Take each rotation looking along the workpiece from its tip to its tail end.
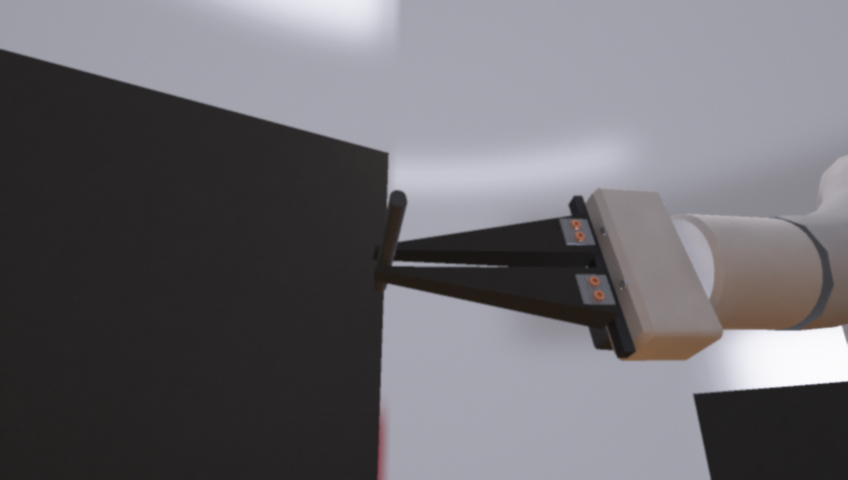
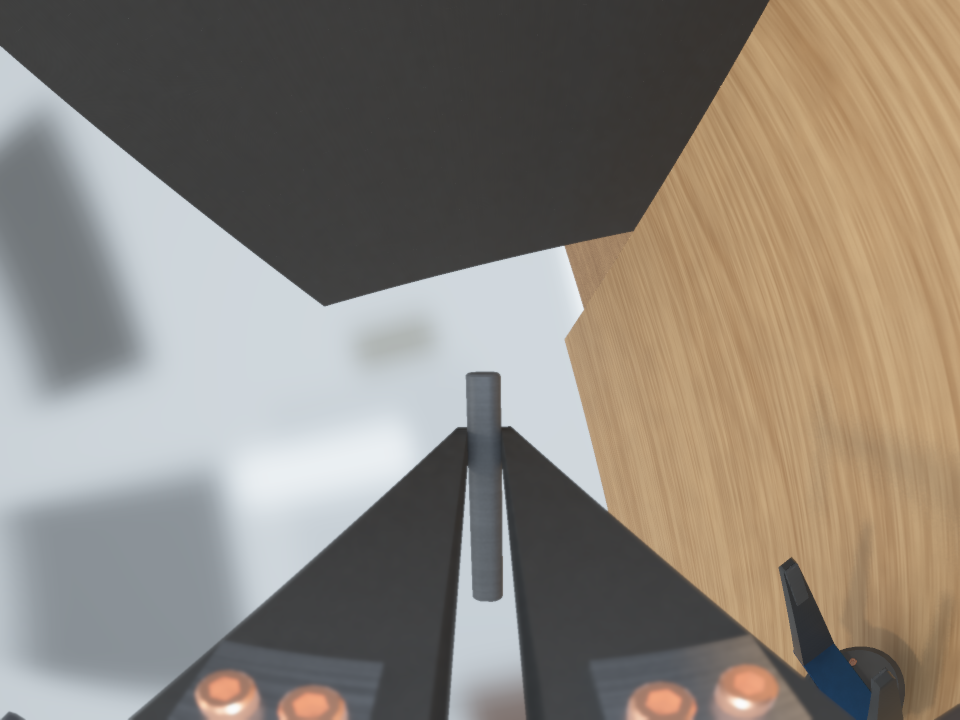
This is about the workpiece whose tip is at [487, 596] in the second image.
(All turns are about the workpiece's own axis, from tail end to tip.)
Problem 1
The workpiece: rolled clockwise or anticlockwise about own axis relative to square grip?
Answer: Anticlockwise
